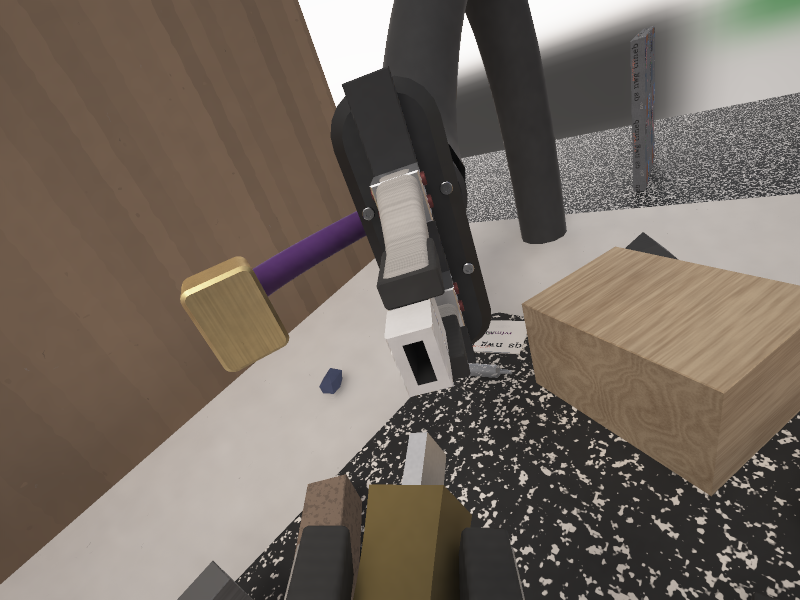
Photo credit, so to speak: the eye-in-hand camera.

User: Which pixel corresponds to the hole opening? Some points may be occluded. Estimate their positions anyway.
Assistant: (420, 363)
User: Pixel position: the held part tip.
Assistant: (428, 443)
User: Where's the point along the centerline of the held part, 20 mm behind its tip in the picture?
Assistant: (415, 556)
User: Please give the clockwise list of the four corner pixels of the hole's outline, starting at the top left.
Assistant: (402, 345), (422, 340), (437, 380), (418, 385)
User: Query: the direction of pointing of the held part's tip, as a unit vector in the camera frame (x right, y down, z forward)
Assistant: [0.15, -0.74, 0.66]
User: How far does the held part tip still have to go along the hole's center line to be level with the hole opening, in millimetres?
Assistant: 13 mm
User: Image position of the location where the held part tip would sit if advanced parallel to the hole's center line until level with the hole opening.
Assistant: (426, 399)
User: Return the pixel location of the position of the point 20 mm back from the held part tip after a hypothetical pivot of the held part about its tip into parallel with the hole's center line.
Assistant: (434, 541)
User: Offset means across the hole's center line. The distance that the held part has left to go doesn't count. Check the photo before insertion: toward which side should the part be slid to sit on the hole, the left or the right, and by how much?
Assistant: The left, 1 mm
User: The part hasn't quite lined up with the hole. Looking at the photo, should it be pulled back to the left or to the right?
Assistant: It should be pulled back to the left.
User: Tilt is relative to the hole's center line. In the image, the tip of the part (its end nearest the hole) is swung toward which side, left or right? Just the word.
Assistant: right
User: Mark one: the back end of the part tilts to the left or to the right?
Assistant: left
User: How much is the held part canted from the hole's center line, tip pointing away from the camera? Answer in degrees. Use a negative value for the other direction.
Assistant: -19
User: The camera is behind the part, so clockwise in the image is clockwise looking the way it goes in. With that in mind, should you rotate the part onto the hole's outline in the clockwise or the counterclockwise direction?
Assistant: Rotate it in the clockwise direction.
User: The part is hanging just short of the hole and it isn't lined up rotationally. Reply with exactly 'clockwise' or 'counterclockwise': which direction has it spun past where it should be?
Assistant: counterclockwise
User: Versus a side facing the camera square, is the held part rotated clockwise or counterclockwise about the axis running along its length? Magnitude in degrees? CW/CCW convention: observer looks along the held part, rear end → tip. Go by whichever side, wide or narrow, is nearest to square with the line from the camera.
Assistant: Counterclockwise, 25°
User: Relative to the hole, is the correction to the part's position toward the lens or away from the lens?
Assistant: Toward the lens
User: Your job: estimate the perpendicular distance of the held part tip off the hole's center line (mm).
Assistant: 10 mm
